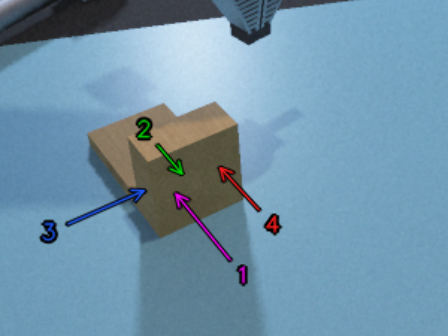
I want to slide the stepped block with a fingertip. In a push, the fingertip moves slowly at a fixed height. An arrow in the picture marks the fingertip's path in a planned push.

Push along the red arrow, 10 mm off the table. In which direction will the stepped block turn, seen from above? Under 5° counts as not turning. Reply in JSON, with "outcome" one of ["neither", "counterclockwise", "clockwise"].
{"outcome": "counterclockwise"}
